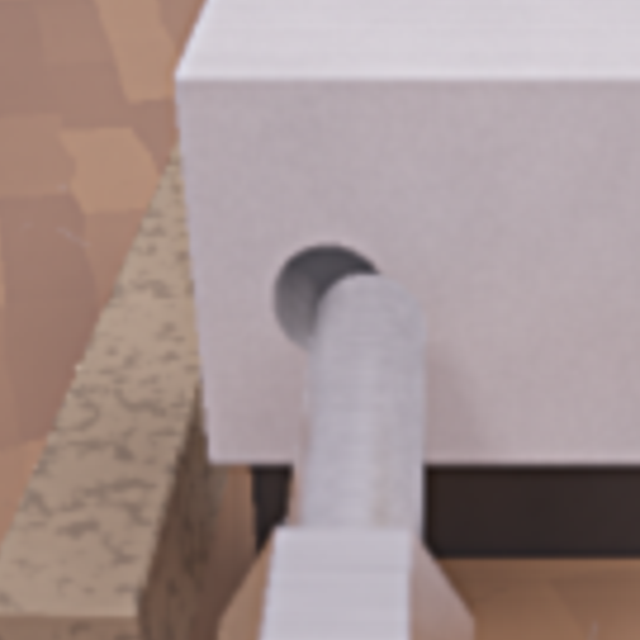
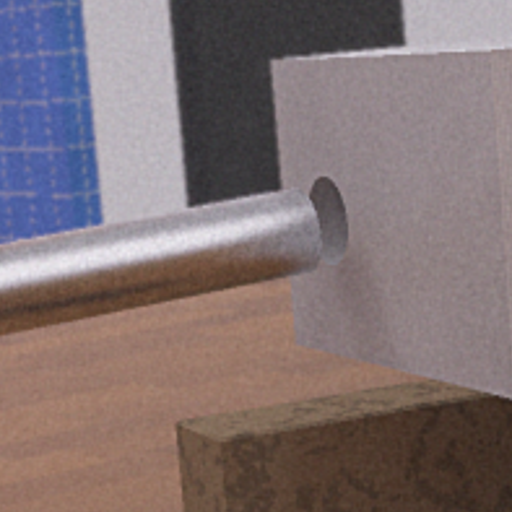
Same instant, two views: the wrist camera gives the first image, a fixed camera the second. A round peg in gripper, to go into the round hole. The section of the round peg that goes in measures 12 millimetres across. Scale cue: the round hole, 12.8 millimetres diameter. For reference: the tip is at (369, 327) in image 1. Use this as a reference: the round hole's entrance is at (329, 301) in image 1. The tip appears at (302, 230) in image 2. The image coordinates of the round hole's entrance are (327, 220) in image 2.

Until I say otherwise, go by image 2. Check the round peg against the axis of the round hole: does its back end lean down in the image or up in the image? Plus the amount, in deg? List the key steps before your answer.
Tip at (302, 230)
30 mm back along its center line: (102, 269)
If it were straight, that would be at (101, 257)
The difference has a component of 12.6 px down in the image
At about 7.43 px/mm, that's 12.6 / 7.43 = 1.7 mm
Its back end leans asin(1.7 / 30) = 3° that way, so its tip points up in the image
=> Down, 3°

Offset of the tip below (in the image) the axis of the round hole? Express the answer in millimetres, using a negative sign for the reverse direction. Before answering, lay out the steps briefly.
Tip at (302, 230), round hole at (327, 220)
Gap along the axis ≈ 6.2 mm
Pushed straight in, it lands at (342, 225)
Its miss has a component of 6.1 px down in the image
Scale that way ≈ 7.04 px/mm
Offset = 6.1 / 7.04 = 0.9 mm
=> 0.9

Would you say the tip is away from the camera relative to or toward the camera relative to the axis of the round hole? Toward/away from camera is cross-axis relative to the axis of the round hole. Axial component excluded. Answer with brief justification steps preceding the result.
Image 2: tip at (302, 230), round hole at (327, 220)
Image 1: tip at (369, 327), round hole at (329, 301)
Let g be the gap along the axis, d the offset away from image 2's camera, and s the offset downward in image 2
s ≈ 0.9 mm
In image 2 it looks 3.7 mm out along the axis: 0.9 g + 0.43 d = 3.7
In image 1 it looks 4.5 mm across the axis (right is positive): -0.96 d + 0.27 s = 4.5
Solving: g = 6.2 mm, d = -4.4 mm
=> Toward
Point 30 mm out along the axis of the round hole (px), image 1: (314, 426)
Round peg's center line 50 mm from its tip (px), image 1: (349, 603)
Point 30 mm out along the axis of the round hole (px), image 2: (132, 246)
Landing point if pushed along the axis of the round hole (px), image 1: (371, 304)

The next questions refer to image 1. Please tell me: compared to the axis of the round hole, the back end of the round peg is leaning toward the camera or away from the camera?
Away

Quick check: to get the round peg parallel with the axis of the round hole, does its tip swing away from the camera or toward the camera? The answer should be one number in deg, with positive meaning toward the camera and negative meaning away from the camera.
-3

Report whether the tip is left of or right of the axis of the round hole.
Right
